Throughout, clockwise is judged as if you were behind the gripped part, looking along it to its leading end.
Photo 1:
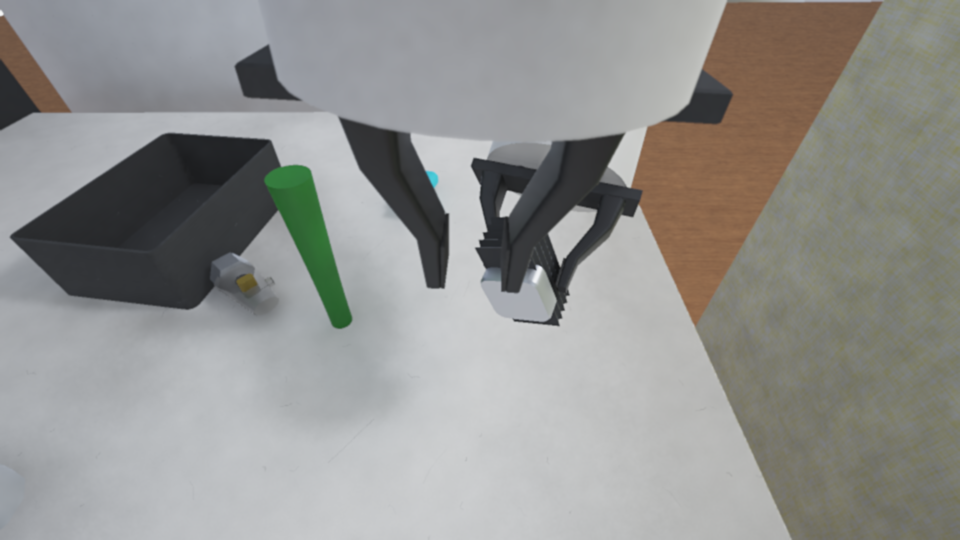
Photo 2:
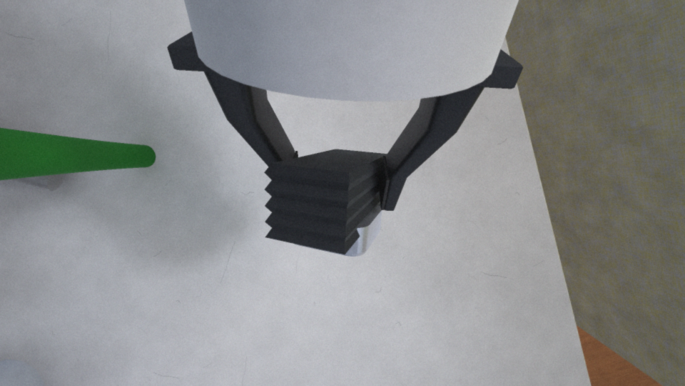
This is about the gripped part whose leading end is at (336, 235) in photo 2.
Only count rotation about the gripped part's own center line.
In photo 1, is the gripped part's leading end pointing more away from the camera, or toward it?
Toward

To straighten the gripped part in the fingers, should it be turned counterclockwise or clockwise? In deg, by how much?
20° counterclockwise
